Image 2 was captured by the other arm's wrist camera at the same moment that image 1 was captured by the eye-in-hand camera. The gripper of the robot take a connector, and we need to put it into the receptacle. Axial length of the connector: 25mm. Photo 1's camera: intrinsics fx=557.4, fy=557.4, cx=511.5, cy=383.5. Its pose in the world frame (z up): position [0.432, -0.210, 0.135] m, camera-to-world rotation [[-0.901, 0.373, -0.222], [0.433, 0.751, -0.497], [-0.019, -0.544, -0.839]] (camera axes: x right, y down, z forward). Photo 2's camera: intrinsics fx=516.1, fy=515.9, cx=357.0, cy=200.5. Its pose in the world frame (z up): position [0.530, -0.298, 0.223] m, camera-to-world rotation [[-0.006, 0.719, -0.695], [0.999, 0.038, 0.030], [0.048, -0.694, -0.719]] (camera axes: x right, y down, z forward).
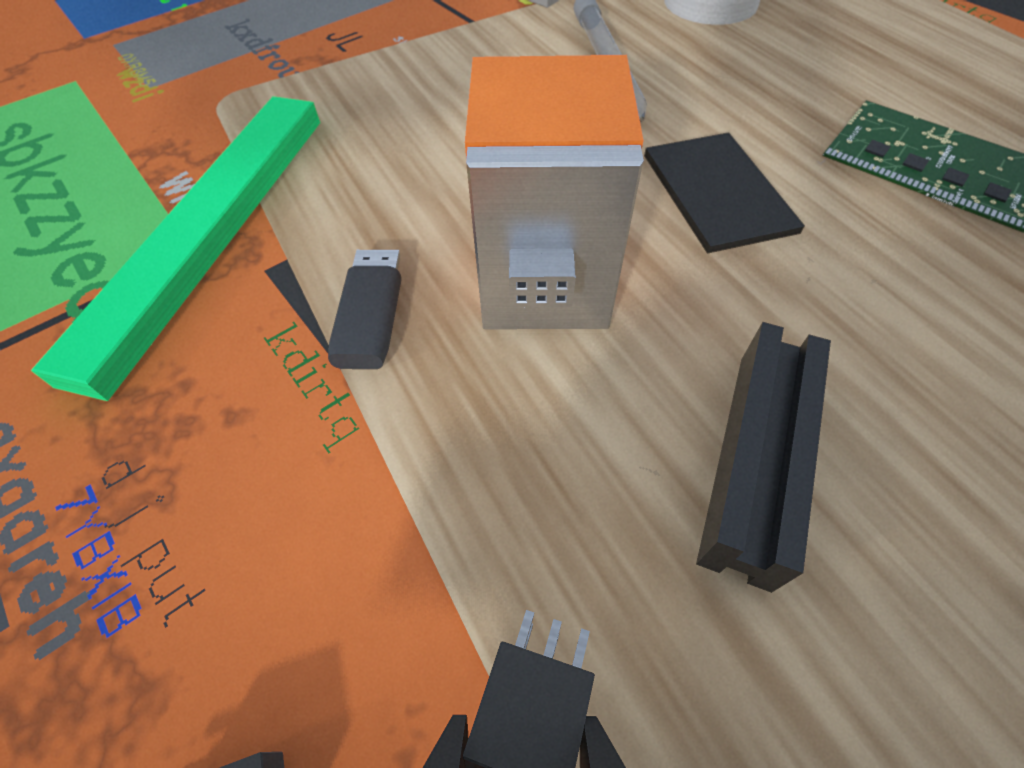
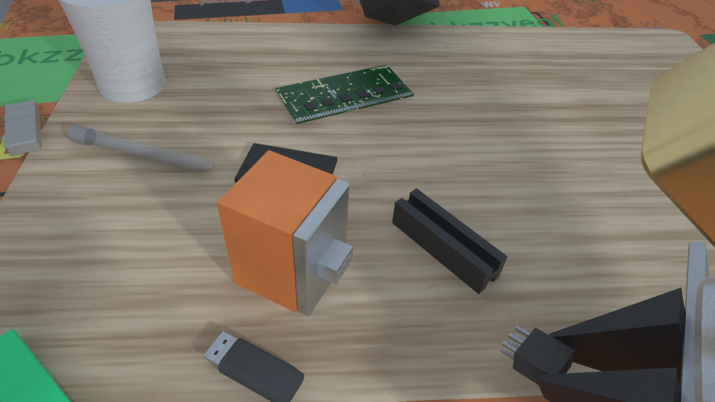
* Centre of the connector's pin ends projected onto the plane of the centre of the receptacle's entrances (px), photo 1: (546, 299)
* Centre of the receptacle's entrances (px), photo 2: (344, 265)
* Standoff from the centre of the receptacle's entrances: 79 mm
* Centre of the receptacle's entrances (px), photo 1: (541, 292)
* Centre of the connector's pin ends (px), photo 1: (556, 627)
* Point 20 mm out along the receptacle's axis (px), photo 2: (383, 282)
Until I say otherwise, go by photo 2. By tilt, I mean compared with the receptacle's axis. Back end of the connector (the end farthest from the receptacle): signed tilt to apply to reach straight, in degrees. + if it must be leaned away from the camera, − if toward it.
20°
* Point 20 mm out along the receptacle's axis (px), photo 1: (543, 356)
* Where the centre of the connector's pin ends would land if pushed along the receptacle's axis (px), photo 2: (345, 267)
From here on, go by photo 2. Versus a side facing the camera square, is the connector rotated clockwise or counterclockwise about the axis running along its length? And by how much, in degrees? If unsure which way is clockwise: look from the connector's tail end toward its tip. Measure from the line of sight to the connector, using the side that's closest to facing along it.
Clockwise, 33°
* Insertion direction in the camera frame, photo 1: [0.01, -0.84, 0.54]
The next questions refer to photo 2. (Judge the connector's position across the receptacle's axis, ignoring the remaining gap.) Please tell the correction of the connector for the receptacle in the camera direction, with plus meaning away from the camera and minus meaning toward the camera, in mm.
-3 mm
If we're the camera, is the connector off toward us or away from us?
away from us
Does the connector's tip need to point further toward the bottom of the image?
Yes
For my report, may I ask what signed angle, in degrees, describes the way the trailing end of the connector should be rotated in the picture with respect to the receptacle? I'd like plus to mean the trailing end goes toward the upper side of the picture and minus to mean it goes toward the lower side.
+8°
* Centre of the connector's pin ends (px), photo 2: (508, 338)
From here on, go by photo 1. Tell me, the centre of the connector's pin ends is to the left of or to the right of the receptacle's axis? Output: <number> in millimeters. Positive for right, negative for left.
1
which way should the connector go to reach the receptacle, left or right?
left
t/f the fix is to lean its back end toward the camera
false
